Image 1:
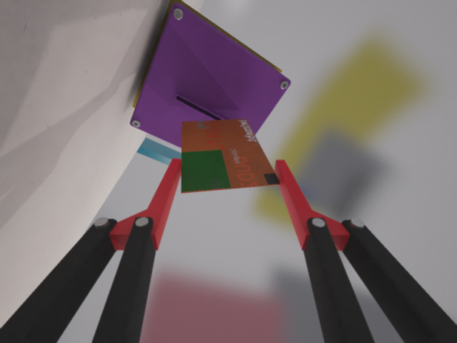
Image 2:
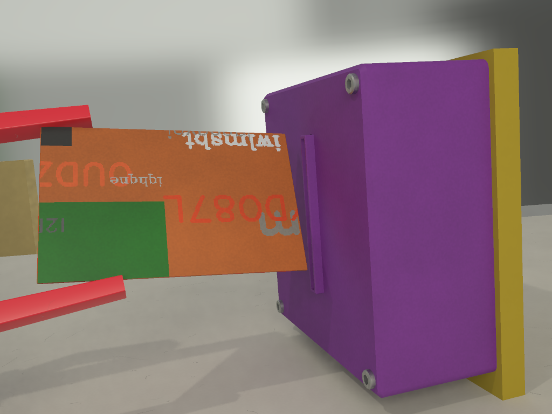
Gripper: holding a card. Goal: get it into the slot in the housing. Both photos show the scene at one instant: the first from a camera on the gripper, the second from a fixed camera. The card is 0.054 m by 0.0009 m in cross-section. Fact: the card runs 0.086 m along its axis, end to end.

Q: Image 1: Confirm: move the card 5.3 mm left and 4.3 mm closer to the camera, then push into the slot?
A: Not yet. Swing the card's rear end 4.7° left and 2.9° closer to the camera, pivoting on its leading end. Turn it 29.4° clockwise, as seen from its rear end. Then make that move, and push it straight in.
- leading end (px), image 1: x=214, y=120
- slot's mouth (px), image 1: x=207, y=113
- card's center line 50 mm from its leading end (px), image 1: x=223, y=152
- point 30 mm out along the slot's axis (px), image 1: x=207, y=128
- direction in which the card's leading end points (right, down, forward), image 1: [-0.16, -0.60, 0.78]
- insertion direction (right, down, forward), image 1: [-0.08, -0.57, 0.82]
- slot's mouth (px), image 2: x=307, y=215
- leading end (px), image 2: x=295, y=198
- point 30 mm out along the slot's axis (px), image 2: x=228, y=225
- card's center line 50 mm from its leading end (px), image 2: x=155, y=199
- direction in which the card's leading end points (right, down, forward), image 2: [0.95, -0.01, 0.31]
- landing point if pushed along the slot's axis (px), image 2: x=307, y=197
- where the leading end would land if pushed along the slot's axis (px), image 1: x=214, y=118
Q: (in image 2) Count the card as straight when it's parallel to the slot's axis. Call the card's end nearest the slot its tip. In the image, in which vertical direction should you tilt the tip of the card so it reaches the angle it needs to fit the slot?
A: Up
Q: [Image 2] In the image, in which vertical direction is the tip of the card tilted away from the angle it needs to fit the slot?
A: Down
